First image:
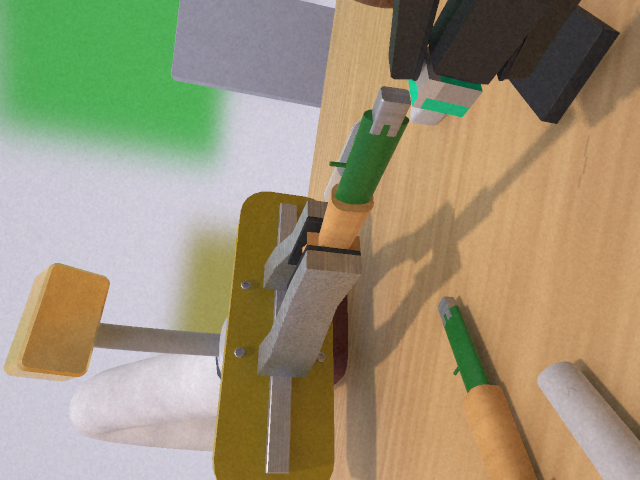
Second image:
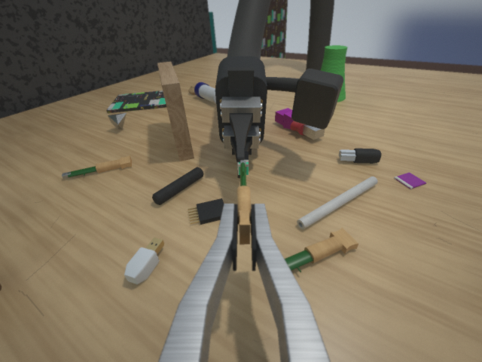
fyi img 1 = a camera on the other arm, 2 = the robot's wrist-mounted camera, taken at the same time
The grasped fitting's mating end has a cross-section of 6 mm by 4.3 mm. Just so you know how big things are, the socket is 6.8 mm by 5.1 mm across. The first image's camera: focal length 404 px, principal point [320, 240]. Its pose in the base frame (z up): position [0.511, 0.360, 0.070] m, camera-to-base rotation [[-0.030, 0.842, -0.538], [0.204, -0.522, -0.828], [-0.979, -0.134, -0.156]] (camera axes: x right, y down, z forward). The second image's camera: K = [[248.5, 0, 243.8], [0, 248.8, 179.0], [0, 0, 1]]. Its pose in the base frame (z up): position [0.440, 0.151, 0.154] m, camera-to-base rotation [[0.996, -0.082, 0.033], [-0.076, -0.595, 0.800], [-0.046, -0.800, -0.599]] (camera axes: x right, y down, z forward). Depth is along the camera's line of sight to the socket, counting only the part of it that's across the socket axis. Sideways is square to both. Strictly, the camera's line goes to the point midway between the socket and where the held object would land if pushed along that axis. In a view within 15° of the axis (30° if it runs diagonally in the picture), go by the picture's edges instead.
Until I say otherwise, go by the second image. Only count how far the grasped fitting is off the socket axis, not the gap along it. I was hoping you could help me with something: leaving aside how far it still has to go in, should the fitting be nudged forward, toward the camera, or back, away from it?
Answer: back
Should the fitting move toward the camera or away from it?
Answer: away
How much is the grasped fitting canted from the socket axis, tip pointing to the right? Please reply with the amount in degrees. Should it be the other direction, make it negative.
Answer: -1
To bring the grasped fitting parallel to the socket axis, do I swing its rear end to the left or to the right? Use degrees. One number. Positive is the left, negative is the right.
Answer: 1
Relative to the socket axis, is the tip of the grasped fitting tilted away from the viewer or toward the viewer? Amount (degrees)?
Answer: 5° toward
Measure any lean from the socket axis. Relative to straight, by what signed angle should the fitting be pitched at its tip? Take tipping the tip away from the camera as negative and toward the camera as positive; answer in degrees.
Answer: -5°
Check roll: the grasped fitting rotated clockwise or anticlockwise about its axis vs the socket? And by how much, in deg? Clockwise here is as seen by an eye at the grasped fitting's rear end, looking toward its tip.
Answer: 0°
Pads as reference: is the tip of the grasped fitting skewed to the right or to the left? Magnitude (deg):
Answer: 1° left
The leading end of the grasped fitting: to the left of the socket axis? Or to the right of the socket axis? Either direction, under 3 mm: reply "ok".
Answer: ok
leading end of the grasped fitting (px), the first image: [395, 95]
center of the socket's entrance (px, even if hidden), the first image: [433, 96]
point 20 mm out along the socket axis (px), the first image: [390, 161]
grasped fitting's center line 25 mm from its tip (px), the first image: [361, 175]
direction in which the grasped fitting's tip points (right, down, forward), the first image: [0.17, -0.48, -0.86]
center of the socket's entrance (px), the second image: [243, 169]
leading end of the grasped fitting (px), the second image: [242, 163]
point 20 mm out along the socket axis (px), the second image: [243, 183]
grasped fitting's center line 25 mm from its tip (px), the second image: [243, 183]
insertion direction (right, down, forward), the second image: [0.00, -0.55, 0.83]
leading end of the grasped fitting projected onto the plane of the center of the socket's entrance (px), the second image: [242, 162]
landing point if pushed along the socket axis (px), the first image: [399, 88]
